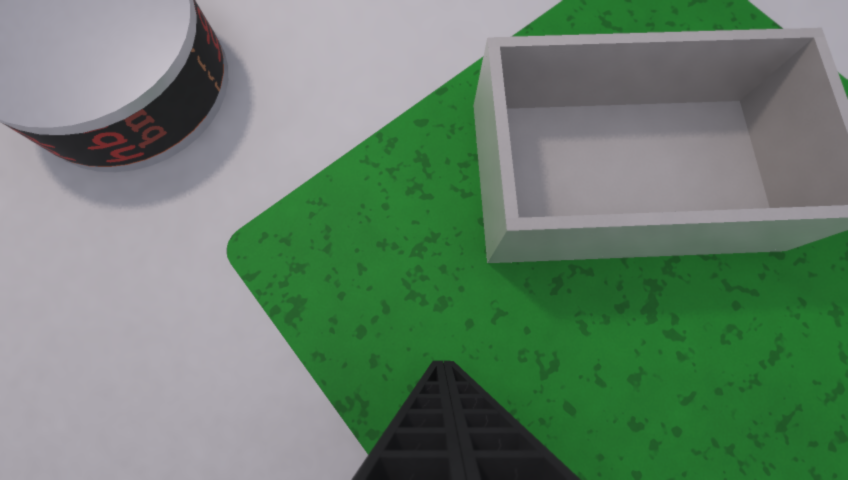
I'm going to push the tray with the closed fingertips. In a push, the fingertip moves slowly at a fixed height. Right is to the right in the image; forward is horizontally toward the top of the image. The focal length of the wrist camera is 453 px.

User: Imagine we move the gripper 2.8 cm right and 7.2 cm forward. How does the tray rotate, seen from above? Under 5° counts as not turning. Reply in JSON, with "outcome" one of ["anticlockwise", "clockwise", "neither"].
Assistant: {"outcome": "clockwise"}
